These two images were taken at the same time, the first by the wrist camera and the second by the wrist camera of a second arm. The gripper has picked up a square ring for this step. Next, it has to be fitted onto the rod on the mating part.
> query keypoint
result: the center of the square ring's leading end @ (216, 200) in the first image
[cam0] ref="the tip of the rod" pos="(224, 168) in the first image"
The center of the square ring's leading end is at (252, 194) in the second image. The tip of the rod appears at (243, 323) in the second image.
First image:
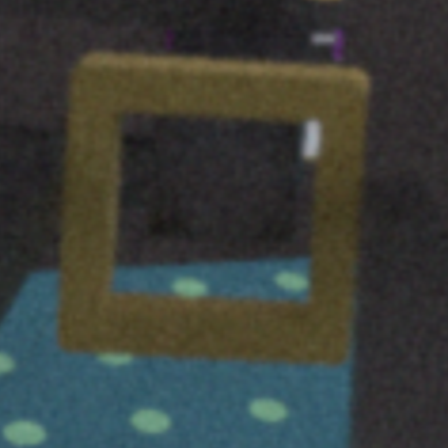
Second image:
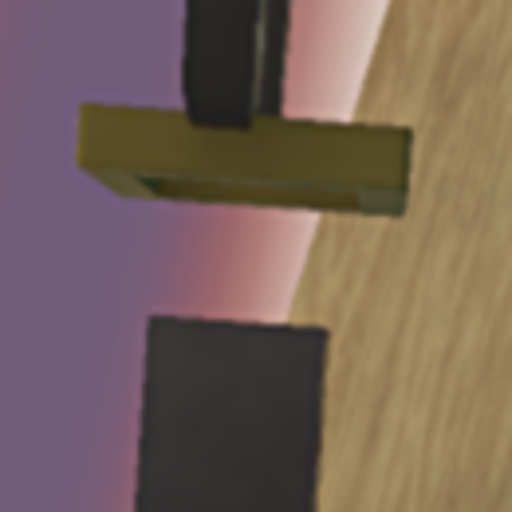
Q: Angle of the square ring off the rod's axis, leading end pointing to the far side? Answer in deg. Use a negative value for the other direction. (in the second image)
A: 0.5
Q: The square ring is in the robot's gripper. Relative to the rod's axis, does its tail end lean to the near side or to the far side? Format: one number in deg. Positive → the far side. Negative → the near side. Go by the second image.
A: -0.5
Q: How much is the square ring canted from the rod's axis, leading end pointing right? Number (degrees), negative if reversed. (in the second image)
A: 0.1
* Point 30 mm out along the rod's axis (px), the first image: (187, 294)
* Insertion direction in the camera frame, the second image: [-0.07, 1.00, -0.03]
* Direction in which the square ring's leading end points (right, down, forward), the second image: [-0.07, 1.00, -0.02]
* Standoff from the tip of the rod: 8.8 mm
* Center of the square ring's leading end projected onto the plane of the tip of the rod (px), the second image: (243, 323)
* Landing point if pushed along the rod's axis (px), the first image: (225, 169)
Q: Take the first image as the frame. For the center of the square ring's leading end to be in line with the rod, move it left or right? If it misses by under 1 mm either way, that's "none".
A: none
